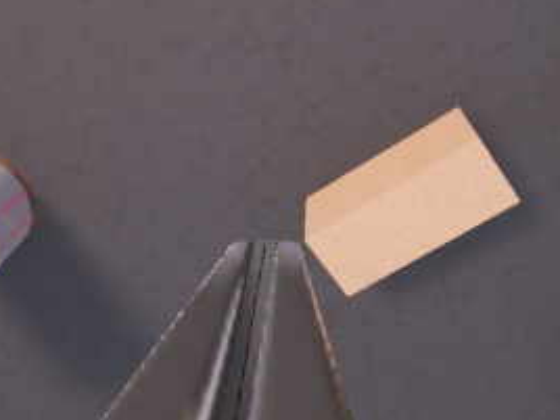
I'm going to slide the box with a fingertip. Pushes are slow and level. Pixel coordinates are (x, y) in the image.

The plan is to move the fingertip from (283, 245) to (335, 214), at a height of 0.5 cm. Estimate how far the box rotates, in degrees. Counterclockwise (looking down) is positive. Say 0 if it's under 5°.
0
